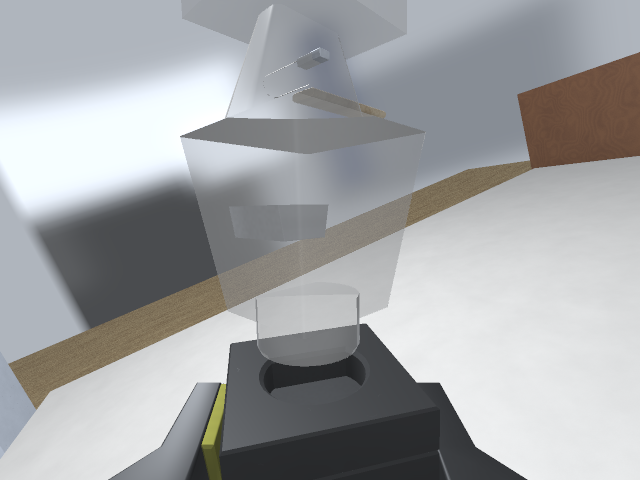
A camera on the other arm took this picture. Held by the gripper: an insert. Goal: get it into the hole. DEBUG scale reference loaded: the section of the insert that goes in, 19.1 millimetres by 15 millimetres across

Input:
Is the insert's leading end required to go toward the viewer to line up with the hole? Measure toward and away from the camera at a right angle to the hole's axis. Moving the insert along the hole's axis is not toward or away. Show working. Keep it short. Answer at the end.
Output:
Tip at [308, 344], hole at [314, 368]
Gap along the axis ≈ 7.0 mm
Pushed straight in, it lands at [311, 377]
Its miss has a component of 8.6 px toward the viewer
Scale that way ≈ 2.88 px/mm
Offset = 8.6 / 2.88 = 3.0 mm
Final answer: no

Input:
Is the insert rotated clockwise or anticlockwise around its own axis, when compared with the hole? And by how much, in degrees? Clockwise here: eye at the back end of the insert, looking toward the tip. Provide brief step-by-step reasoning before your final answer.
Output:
Across its tip, its midline runs from [270, 359] to [340, 331]
Matched to the hole, that would run from [260, 349] to [354, 339]
So it's rolled about 33° anticlockwise
Final answer: 33° anticlockwise

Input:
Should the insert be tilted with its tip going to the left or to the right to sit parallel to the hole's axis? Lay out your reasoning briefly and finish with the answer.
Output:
Tip at [308, 344]
50 mm back along its center line: [301, 66]
If it were straight, that would be at [288, 57]
The difference has a component of 12.4 px to the right
At about 5.96 px/mm, that's 12.4 / 5.96 = 2.1 mm
Its back end leans asin(2.1 / 50) = 2° that way, so its tip points to the left
Final answer: right

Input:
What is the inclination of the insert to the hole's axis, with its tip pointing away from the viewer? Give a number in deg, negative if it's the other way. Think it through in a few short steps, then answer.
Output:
Tip at [308, 344]
50 mm back along its center line: [301, 66]
If it were straight, that would be at [288, 57]
The difference has a component of 8.8 px away from the viewer
At about 2.03 px/mm, that's 8.8 / 2.03 = 4.3 mm
Its back end leans asin(4.3 / 50) = 5° that way, so its tip points toward the viewer
Final answer: -5
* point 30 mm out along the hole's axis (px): [304, 220]
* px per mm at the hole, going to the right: 5.0
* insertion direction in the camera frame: [0.06, 0.98, 0.18]
